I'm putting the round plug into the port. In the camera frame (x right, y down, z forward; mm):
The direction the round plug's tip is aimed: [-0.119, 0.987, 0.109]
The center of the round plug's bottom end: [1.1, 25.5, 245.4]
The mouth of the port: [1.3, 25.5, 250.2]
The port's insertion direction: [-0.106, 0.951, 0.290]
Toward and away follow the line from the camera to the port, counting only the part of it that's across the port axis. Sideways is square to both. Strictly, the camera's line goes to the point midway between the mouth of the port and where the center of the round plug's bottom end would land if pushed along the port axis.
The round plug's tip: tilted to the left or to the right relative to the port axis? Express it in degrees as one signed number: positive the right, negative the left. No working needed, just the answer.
0
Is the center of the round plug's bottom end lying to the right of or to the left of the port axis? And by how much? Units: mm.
Left, 0.1 mm
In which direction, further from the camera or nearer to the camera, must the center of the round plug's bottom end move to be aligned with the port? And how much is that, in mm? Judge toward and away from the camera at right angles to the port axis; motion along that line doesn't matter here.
Further, 4.7 mm
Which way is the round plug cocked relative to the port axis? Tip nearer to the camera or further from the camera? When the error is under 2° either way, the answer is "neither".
Nearer
